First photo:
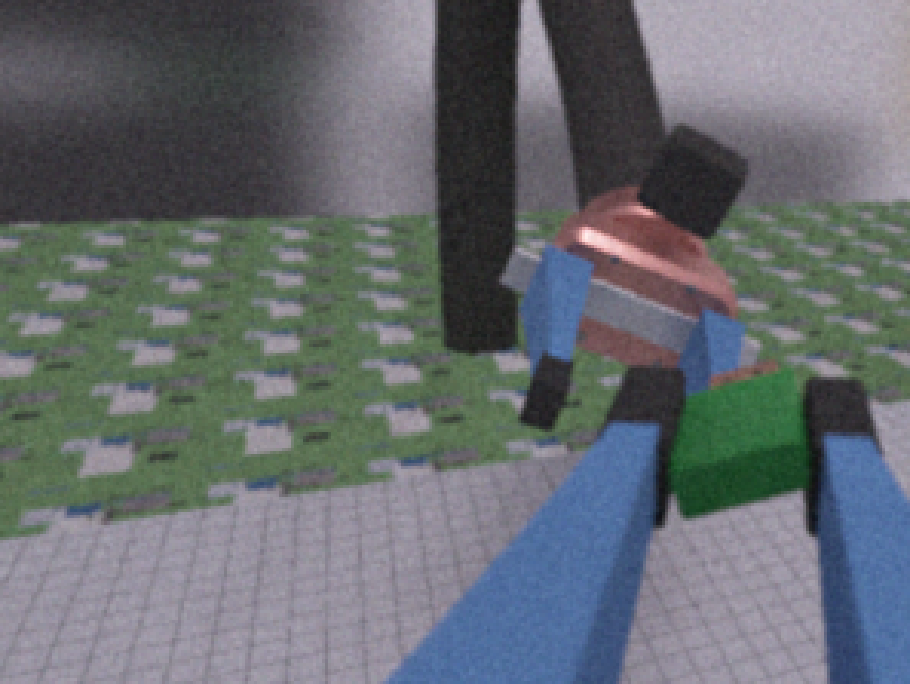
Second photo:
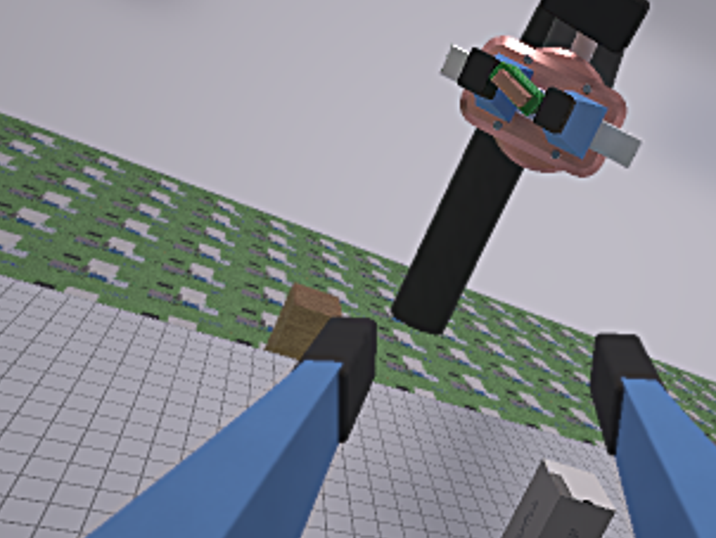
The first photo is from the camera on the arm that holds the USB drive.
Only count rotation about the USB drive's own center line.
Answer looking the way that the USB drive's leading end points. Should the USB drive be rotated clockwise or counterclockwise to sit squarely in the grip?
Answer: Clockwise

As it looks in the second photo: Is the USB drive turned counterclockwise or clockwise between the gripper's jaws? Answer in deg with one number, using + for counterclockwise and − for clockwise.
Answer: -19
